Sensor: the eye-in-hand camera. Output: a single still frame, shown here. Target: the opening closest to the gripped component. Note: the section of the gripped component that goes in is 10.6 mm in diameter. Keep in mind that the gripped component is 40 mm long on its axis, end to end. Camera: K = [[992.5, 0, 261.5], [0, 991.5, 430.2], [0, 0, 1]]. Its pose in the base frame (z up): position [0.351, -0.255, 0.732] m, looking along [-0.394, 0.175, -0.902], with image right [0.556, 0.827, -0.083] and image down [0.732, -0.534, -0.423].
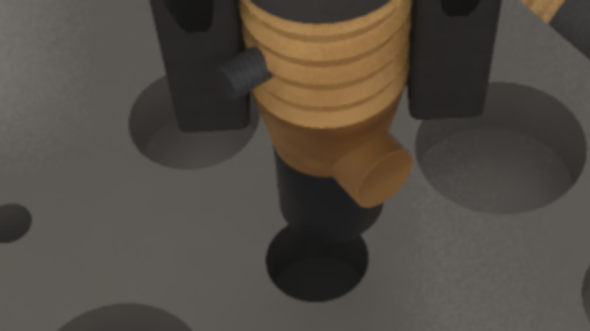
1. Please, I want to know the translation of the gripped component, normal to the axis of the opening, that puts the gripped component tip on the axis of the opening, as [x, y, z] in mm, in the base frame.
[0.1, -2.2, 0.0]
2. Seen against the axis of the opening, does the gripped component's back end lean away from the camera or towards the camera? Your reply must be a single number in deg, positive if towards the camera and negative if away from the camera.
0.0
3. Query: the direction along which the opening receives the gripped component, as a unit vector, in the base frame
[0.00, 0.00, -1.00]
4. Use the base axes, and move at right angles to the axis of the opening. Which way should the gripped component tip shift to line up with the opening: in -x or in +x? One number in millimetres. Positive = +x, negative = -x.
0
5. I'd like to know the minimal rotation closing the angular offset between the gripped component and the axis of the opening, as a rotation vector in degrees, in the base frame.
[0, 0, 0]
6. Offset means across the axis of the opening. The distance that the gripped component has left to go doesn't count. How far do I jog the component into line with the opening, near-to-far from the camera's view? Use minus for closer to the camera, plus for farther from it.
-1 mm
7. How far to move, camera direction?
1 mm toward the camera.
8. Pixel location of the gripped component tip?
(331, 202)
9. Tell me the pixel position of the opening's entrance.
(317, 258)
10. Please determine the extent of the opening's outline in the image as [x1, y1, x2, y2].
[265, 216, 368, 302]
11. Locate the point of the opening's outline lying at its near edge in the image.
(318, 302)
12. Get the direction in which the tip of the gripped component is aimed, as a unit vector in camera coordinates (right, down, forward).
[0.08, 0.42, 0.90]
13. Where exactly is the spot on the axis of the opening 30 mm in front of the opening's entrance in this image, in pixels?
(304, 44)
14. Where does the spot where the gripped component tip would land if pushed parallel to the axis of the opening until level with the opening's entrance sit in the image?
(333, 247)
